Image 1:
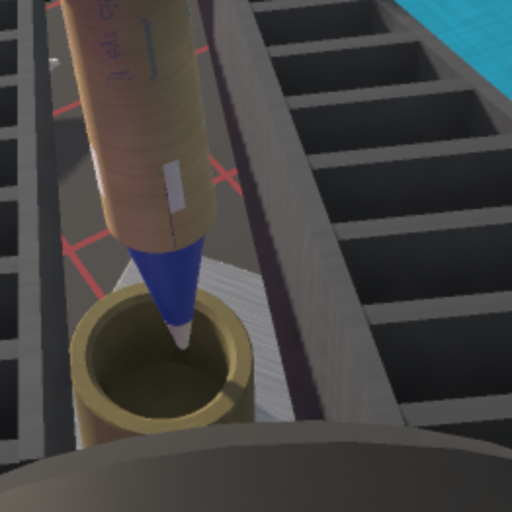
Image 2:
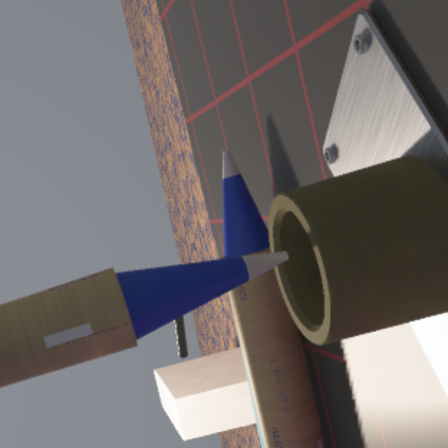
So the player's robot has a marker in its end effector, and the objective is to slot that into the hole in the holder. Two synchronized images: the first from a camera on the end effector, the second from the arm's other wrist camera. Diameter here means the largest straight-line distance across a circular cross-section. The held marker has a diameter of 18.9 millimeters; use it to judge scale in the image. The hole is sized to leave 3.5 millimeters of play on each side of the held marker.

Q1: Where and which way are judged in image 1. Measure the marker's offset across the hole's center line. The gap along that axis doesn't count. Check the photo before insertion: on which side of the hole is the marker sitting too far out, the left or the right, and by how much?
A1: The right, 4.4 mm
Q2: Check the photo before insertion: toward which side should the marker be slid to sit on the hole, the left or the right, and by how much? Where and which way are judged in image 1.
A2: The left, 4.4 mm
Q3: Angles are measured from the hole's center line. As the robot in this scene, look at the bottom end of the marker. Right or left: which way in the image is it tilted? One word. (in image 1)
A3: right
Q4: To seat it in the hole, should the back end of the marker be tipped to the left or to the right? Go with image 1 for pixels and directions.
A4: right
